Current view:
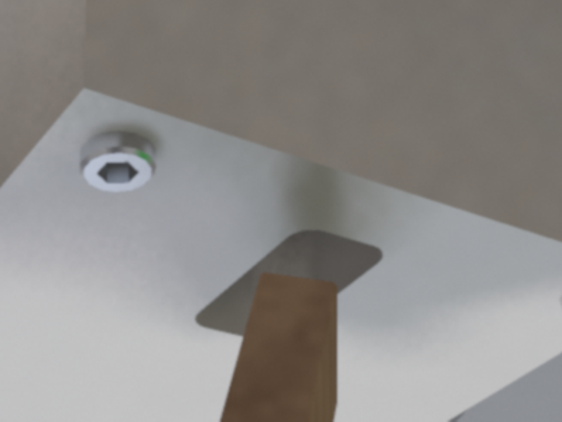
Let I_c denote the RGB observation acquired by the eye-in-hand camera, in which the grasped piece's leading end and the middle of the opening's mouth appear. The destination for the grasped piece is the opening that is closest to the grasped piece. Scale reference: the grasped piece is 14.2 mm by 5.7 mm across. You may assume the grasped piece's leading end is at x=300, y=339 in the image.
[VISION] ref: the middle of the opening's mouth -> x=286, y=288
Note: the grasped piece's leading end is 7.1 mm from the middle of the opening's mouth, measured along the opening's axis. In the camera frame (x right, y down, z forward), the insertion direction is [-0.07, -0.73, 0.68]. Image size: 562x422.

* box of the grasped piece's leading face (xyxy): [260, 270, 338, 403]
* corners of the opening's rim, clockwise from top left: x=185, y=323, x=302, y=224, x=393, y=251, x=272, y=343
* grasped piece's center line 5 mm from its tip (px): x=288, y=393
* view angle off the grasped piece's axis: 52.2°
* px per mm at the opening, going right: 12.0
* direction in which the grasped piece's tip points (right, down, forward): [0.23, -0.57, 0.79]
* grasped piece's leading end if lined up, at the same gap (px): x=295, y=369
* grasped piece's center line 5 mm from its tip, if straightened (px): x=307, y=402
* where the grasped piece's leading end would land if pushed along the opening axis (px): x=291, y=256
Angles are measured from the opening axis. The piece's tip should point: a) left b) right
a
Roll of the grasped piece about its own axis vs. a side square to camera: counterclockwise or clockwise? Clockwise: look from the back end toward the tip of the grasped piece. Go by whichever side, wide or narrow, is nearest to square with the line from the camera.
counterclockwise
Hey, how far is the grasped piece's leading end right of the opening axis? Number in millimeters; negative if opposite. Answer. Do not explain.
0.7
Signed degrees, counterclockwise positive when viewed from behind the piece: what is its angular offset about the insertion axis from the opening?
+36.5
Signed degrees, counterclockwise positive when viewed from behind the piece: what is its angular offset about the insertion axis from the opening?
+36.5
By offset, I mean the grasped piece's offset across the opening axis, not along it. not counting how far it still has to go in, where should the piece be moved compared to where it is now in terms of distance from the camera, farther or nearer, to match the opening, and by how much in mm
farther, 5.0 mm
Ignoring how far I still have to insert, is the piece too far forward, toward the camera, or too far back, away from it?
It's too far forward.
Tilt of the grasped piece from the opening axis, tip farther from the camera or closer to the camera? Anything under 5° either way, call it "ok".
farther
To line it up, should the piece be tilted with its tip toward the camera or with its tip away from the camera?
Tilt it 13.2° with its tip toward the camera.
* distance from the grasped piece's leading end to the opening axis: 5.1 mm
